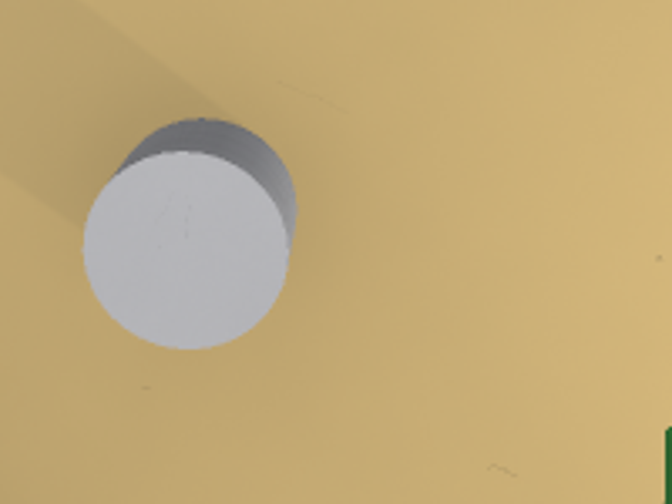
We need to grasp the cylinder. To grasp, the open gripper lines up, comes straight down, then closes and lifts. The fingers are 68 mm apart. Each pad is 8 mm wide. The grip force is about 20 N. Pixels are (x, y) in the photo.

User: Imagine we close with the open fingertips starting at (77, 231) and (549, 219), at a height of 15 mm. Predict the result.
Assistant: It's held firmly, and lifts cleanly.
